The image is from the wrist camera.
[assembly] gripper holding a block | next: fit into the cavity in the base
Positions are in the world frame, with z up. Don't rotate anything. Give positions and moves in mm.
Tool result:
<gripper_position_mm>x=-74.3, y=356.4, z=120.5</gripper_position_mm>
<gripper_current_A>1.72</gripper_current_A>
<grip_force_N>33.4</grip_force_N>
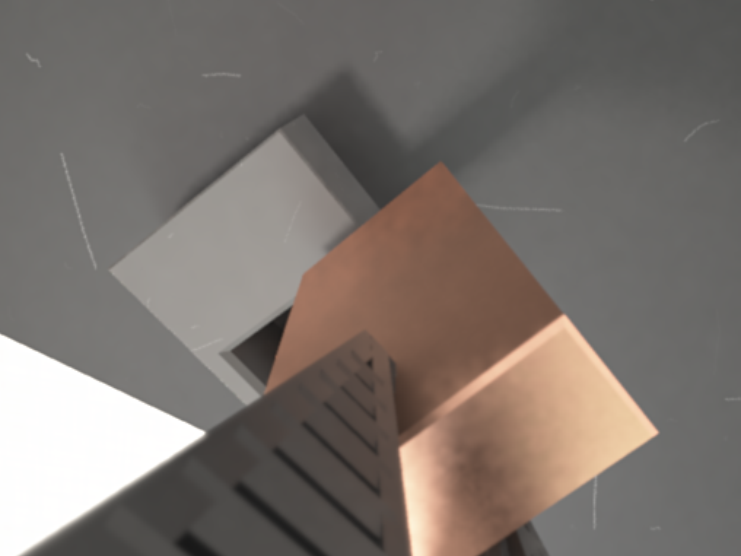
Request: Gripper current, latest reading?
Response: 1.72 A
